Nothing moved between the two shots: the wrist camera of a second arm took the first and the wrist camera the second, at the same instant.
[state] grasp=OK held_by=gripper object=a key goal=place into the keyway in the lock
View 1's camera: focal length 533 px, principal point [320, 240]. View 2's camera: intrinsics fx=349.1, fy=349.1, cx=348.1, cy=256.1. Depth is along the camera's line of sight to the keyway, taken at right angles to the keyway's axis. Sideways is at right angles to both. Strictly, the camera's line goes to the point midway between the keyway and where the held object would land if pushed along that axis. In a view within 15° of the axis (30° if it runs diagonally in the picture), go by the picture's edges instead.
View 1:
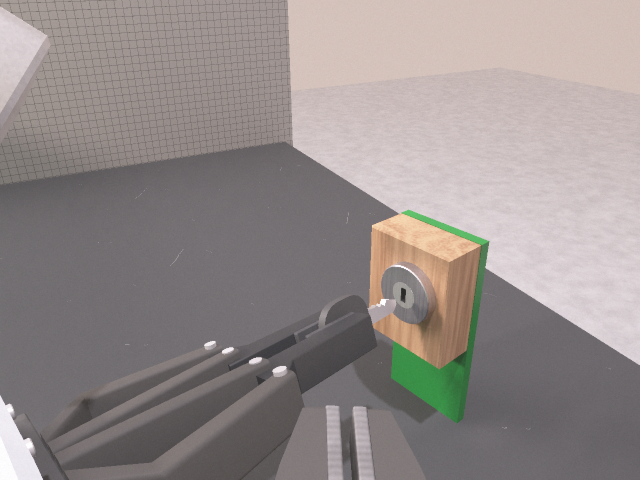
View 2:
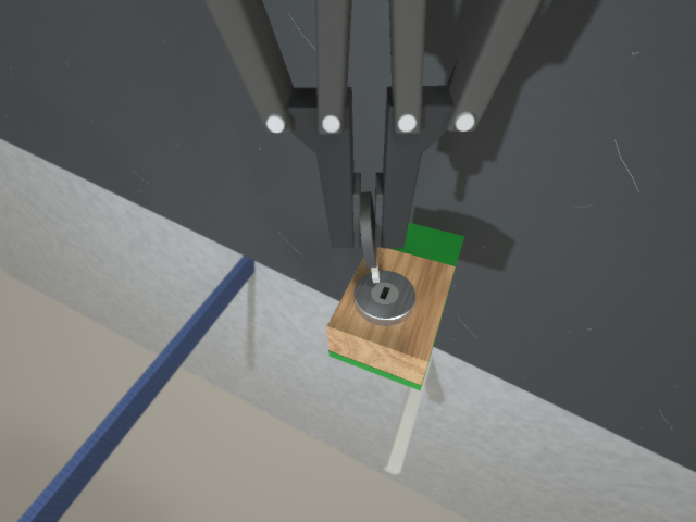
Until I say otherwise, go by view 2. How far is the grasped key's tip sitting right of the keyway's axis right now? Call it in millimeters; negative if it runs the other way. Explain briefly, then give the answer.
Tip at [376, 281], keyway at [384, 293]
Gap along the axis ≈ 10.7 mm
Pushed straight in, it lands at [375, 295]
Its miss has a component of 8.9 px left
Scale that way ≈ 2.11 px/mm
Offset = 8.9 / 2.11 = 4.2 mm
Answer: -4.2
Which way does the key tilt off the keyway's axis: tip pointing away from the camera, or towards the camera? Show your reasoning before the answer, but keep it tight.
Tip at [376, 281]
30 mm back along its center line: [369, 234]
If it were straight, that would be at [378, 232]
The difference has a component of 1.9 px towards the camera
At about 1.75 px/mm, that's 1.9 / 1.75 = 1.1 mm
Its back end leans asin(1.1 / 30) = 2° that way, so its tip points away from the camera
Answer: away
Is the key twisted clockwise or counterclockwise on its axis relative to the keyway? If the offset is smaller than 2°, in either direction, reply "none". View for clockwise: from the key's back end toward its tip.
counterclockwise
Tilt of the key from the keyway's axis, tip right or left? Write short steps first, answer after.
Tip at [376, 281]
30 mm back along its center line: [369, 234]
If it were straight, that would be at [378, 232]
The difference has a component of 8.7 px left
At about 2.57 px/mm, that's 8.7 / 2.57 = 3.4 mm
Its back end leans asin(3.4 / 30) = 7° that way, so its tip points right
Answer: right
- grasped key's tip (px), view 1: [393, 301]
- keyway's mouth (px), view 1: [403, 295]
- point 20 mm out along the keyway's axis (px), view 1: [373, 311]
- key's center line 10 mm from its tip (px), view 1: [379, 309]
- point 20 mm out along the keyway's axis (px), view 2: [386, 265]
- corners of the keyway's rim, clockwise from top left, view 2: [384, 286], [390, 288], [385, 300], [379, 298]
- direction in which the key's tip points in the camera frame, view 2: [0.15, 0.66, 0.74]
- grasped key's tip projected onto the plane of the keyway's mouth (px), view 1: [409, 293]
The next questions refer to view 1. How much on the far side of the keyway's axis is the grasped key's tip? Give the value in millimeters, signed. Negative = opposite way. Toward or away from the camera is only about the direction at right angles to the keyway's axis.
-4.5
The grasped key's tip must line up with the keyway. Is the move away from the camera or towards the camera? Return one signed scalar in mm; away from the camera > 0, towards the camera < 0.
+4.5
